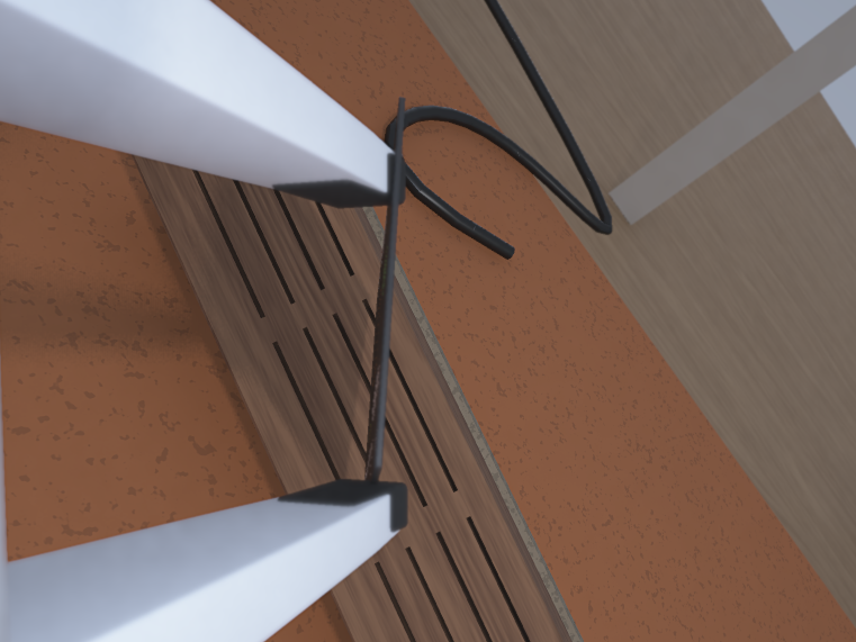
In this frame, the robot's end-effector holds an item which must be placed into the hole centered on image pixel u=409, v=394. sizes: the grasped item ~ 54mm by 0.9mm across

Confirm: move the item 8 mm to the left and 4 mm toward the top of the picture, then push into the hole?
Not yet. That move goes the wrong way. Tilt the item's tail end 13 deg to the left and 8 deg toward the bottom of the picture, pivoting on its tip. Roll it 28 deg anticlockwise, as seen from its tail end. Move the item 8 mm to the right and 4 mm toward the top of the picture. Then guide it straight in.
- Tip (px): [371, 406]
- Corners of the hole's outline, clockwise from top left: [363, 304], [368, 302], [456, 486], [451, 488]
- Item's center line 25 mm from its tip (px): [375, 381]
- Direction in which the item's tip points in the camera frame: [-0.25, 0.24, 0.94]

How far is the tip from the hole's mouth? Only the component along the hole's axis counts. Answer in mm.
Unclear from nearly end-on: about 0 to 14 mm. A side view would settle it.
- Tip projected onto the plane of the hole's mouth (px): [379, 410]
